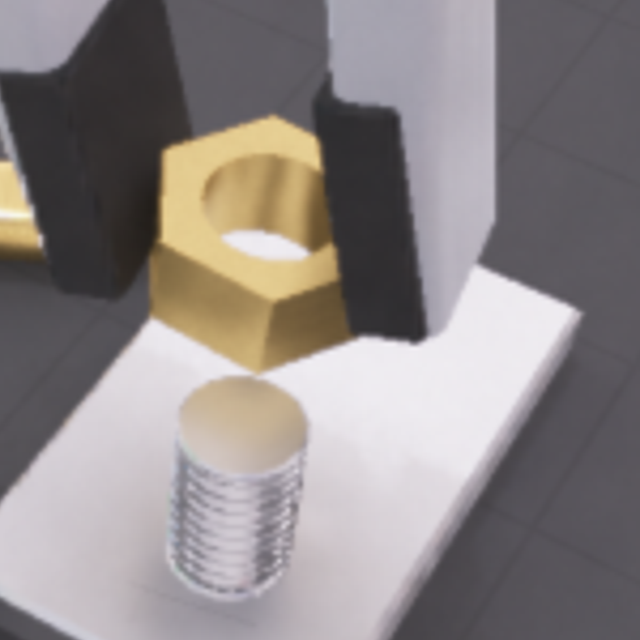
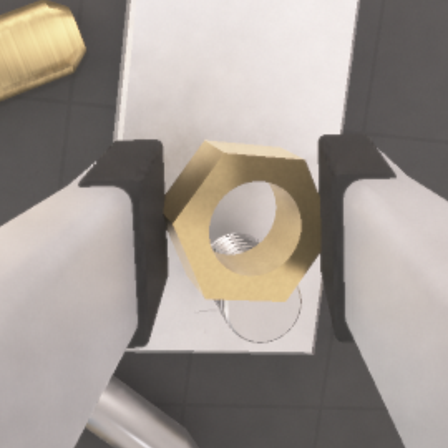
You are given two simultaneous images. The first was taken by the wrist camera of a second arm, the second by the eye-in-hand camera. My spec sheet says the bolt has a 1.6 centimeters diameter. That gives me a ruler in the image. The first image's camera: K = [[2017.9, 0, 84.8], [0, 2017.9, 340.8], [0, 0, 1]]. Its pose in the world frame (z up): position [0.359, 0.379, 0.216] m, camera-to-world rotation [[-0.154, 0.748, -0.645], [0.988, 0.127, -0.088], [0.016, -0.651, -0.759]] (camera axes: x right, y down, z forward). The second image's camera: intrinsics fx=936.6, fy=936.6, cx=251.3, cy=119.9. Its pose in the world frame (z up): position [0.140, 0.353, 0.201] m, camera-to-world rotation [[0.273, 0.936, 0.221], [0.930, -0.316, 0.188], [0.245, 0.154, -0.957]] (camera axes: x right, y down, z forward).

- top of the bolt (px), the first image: [243, 423]
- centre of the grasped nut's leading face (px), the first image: [257, 283]
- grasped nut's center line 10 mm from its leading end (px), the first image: [269, 226]
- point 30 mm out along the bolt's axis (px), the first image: [265, 243]
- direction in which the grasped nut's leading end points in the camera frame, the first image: [-0.07, 0.64, 0.77]
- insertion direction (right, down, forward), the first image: [-0.02, 0.65, 0.76]
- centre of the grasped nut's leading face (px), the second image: [233, 210]
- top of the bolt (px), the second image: [264, 306]
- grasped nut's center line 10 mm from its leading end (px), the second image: [249, 224]
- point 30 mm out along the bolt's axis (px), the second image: [312, 369]
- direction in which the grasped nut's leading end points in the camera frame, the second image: [-0.30, -0.14, 0.94]
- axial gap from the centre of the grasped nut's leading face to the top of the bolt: 1.4 mm
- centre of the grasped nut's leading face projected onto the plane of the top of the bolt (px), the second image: [231, 209]
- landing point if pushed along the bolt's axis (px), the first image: [256, 290]
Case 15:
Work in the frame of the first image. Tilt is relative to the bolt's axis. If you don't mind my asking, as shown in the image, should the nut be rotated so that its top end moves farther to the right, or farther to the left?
Its top end should move 3.4° farther to the left.
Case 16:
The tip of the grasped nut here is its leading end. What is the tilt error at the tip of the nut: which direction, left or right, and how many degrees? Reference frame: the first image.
Left, 3.4°
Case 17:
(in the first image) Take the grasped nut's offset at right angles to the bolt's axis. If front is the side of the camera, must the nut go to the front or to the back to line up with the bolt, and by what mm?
To the front, 20.7 mm.
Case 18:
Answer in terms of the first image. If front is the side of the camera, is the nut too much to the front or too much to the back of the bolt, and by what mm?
Too much to the back, 20.7 mm.
